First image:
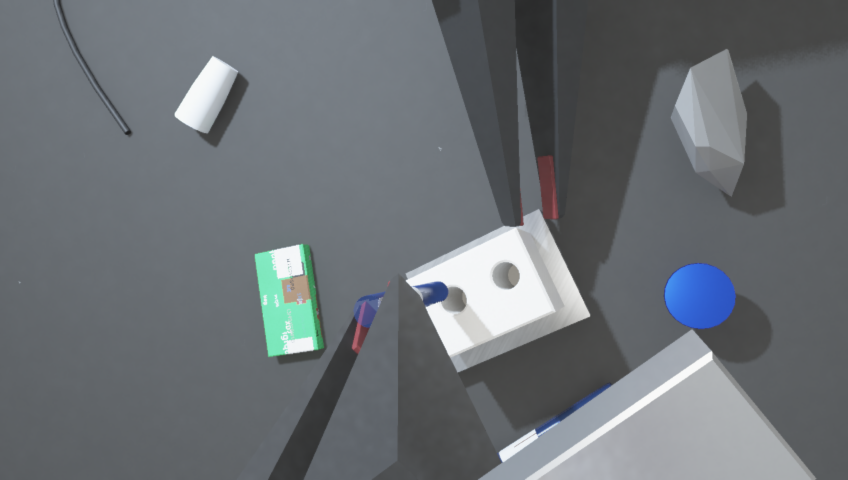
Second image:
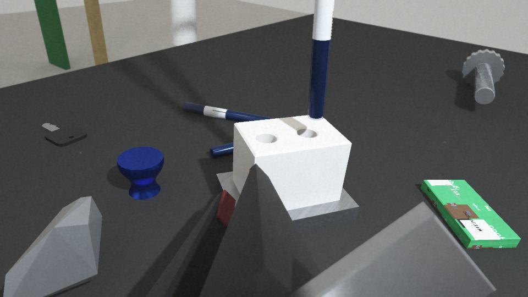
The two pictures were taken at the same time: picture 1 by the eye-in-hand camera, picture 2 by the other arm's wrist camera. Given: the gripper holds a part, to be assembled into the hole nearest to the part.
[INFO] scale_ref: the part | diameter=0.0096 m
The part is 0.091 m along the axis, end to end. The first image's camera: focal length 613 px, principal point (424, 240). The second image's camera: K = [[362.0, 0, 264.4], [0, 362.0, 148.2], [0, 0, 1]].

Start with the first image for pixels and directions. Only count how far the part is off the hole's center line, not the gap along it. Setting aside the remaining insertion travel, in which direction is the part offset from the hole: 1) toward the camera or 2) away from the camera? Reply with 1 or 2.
2
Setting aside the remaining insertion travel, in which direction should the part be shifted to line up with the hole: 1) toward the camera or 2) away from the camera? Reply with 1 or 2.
1
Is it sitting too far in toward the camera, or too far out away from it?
Too far out away from it
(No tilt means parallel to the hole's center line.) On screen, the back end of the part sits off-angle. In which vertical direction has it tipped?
Down
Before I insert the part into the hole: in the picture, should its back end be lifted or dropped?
Lifted
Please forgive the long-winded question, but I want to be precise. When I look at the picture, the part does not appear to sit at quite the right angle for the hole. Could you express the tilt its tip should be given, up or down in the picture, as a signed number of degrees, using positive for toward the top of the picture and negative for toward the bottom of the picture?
-2°
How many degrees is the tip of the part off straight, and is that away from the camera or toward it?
3°, away from the camera
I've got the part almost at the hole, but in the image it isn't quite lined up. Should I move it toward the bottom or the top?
bottom
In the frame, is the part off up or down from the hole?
up
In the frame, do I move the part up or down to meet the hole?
down
